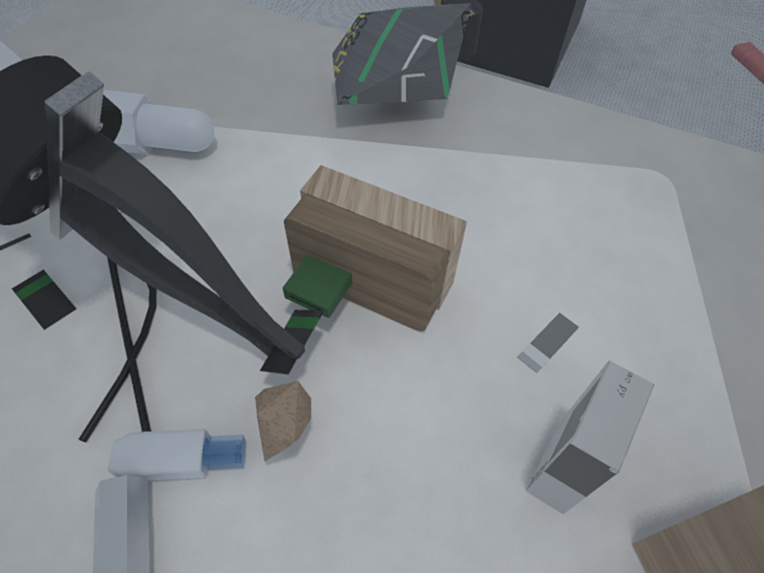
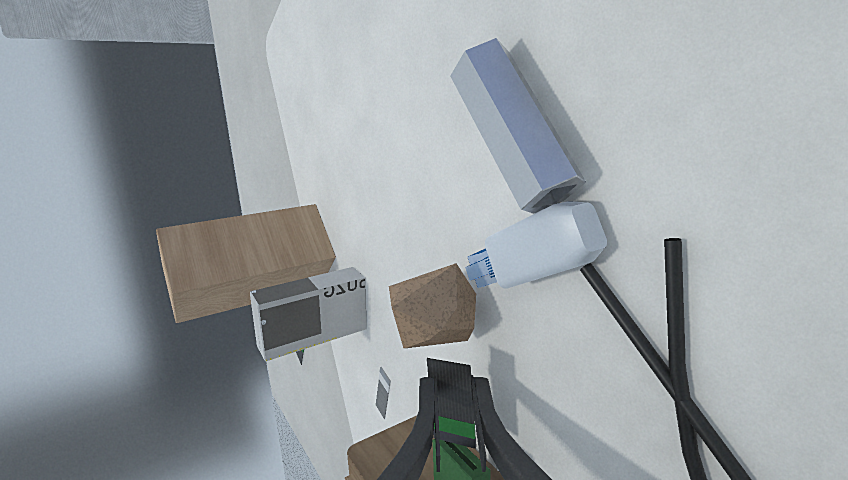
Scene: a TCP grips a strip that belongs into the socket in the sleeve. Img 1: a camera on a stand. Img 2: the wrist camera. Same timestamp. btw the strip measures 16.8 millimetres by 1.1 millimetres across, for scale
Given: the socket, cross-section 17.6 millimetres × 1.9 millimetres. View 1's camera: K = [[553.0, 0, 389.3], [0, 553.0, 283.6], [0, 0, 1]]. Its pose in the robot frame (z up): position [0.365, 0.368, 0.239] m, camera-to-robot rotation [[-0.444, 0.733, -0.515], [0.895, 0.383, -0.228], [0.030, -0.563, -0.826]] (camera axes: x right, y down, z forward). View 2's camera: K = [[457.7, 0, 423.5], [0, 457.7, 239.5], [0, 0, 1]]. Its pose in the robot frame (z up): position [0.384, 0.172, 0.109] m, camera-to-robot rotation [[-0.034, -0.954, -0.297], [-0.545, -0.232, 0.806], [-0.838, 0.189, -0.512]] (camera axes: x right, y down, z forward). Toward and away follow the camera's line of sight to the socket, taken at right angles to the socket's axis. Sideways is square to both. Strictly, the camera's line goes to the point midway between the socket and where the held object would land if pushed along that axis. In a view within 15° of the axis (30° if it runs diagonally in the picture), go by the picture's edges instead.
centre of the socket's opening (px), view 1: (305, 303)
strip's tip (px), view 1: (309, 310)
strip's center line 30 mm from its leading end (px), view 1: (276, 367)
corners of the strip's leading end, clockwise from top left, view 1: (294, 309), (322, 310), (323, 311), (296, 311)
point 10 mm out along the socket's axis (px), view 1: (293, 320)
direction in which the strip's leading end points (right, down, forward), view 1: [0.37, -0.76, 0.54]
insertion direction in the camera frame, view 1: [0.44, -0.73, 0.52]
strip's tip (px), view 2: (454, 442)
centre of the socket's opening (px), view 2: (460, 453)
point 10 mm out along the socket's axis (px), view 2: (459, 430)
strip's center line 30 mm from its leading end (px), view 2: (448, 368)
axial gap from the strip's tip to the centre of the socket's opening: 2 mm
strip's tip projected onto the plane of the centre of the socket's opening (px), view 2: (454, 447)
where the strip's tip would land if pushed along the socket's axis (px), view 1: (311, 306)

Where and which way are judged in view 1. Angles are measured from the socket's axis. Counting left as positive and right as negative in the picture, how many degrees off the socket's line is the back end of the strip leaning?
-4°

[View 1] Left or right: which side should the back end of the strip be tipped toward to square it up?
Left

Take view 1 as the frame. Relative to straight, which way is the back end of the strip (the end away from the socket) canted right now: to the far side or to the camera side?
Camera side

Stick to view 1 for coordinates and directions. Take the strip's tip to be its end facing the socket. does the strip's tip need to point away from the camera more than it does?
no

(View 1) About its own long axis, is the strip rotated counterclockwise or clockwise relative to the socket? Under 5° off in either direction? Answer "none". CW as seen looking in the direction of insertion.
counterclockwise

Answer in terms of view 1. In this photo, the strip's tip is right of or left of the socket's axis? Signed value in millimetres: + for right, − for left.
3

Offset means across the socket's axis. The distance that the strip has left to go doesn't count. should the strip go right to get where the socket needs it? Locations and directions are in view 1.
no

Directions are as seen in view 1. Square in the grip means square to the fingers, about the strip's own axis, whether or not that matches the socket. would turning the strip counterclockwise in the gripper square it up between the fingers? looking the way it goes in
yes

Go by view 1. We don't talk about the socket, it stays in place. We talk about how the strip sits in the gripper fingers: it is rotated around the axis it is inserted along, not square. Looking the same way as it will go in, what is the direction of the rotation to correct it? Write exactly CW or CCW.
CCW
